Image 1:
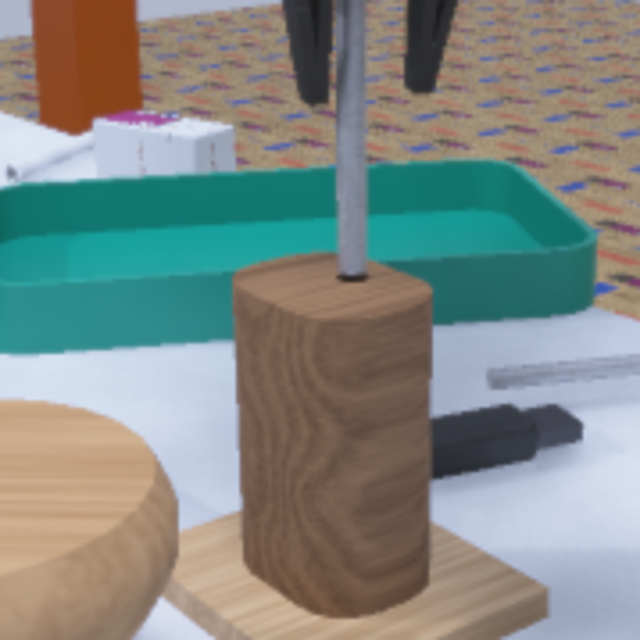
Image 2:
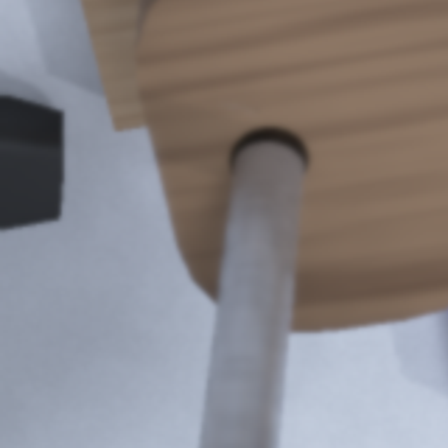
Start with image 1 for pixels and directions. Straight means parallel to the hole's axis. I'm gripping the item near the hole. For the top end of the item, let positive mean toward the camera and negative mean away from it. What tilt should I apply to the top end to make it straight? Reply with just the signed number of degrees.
13

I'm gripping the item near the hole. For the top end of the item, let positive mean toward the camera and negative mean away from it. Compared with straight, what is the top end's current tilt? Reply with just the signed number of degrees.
-13

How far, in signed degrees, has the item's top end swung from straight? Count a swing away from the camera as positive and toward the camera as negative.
+13°
